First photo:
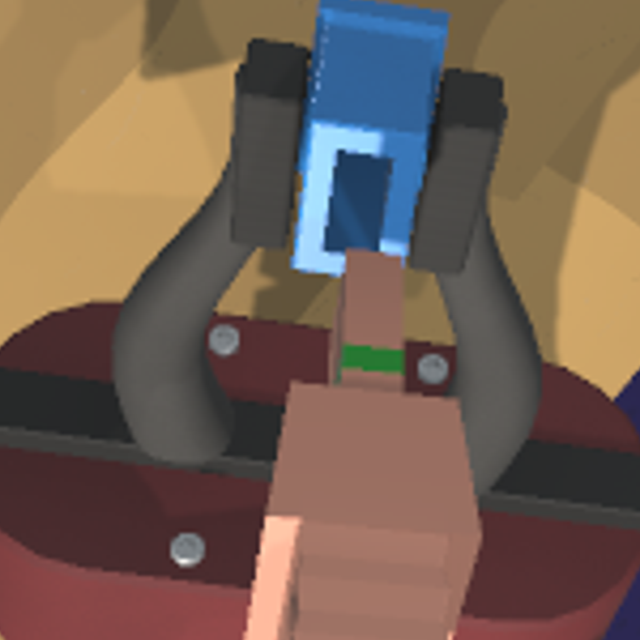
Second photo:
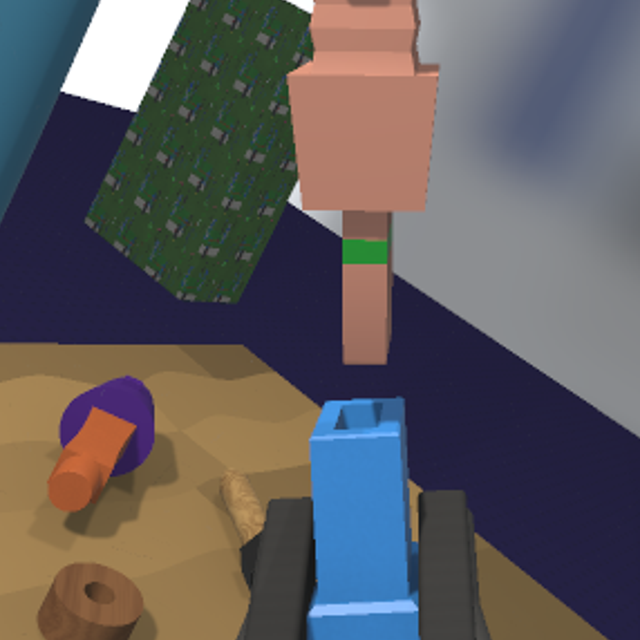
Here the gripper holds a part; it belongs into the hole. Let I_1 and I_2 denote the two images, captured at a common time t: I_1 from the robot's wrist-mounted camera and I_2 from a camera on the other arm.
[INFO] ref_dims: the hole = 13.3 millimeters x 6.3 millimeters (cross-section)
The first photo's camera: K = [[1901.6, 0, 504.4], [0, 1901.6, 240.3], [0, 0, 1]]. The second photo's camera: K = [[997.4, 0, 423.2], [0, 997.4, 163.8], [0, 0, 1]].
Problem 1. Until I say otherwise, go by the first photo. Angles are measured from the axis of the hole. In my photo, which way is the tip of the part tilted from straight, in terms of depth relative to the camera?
Toward the camera
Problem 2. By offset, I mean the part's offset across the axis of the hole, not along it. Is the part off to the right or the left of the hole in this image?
The right
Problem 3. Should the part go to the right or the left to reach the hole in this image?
The left
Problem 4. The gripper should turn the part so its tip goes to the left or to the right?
So the tip goes to the right.
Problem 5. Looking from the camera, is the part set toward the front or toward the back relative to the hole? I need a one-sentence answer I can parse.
It is set toward the back.
